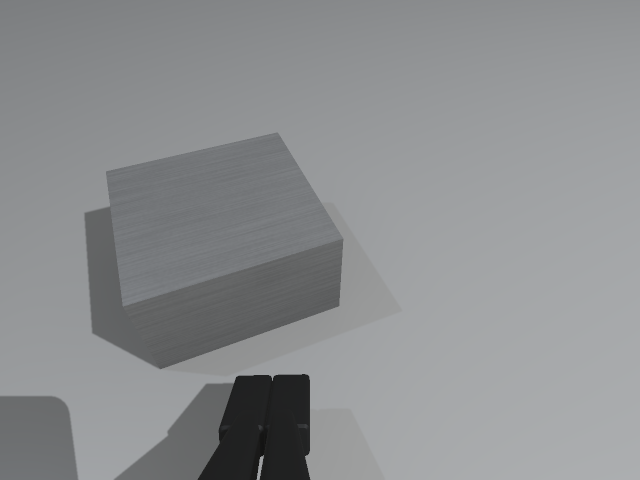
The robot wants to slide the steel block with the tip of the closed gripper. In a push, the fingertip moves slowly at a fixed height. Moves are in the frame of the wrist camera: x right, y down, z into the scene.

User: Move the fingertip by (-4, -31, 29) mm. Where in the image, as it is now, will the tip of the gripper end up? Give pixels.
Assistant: (270, 253)

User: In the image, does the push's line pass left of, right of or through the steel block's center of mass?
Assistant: Right of it

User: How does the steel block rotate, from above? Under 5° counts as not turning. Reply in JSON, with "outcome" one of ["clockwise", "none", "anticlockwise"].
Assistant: {"outcome": "anticlockwise"}
